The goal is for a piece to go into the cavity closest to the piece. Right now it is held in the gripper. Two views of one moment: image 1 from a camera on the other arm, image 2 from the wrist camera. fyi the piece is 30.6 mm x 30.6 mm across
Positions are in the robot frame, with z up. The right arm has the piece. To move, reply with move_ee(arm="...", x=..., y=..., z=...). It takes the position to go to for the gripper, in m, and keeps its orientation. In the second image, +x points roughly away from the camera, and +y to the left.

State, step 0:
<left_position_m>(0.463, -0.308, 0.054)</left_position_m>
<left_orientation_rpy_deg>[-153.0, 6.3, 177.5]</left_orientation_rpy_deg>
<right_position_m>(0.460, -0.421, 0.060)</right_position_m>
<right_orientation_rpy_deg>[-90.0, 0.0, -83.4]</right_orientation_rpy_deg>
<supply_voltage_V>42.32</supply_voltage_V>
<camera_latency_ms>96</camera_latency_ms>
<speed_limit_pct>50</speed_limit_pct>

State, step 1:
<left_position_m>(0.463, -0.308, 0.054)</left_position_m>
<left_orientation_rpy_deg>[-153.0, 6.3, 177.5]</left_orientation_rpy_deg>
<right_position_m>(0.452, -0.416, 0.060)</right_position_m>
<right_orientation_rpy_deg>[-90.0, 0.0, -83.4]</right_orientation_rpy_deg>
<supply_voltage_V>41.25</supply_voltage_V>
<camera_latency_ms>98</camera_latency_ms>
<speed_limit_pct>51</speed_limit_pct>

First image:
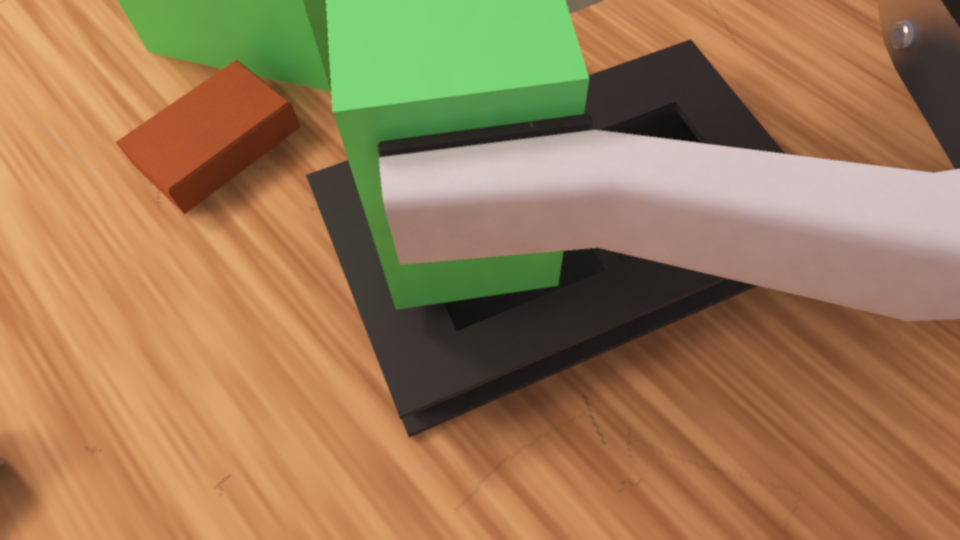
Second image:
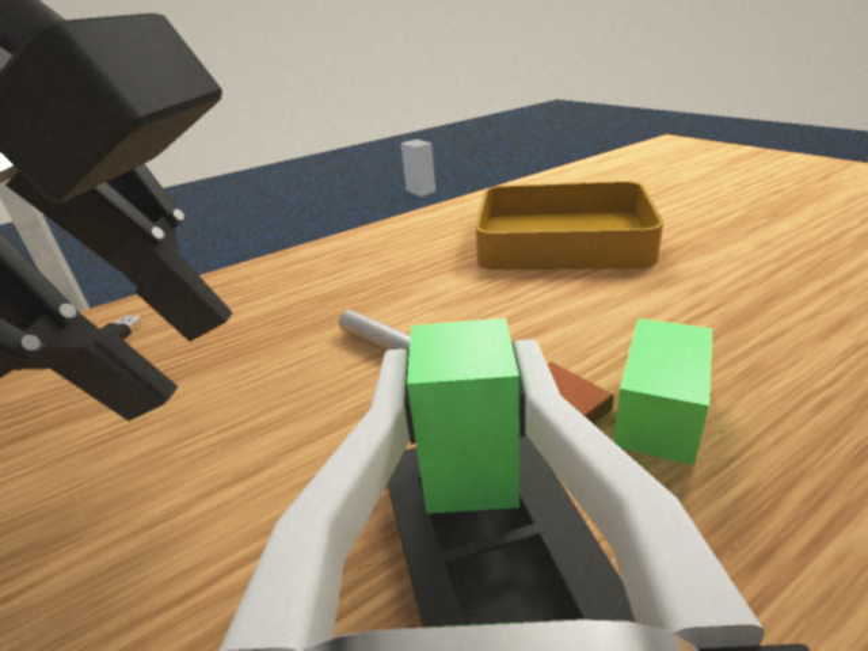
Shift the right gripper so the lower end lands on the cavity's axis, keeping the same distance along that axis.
move_ee(arm="right", x=0.446, y=-0.417, z=0.060)
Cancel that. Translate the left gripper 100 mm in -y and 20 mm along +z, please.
move_ee(arm="left", x=0.463, y=-0.408, z=0.074)
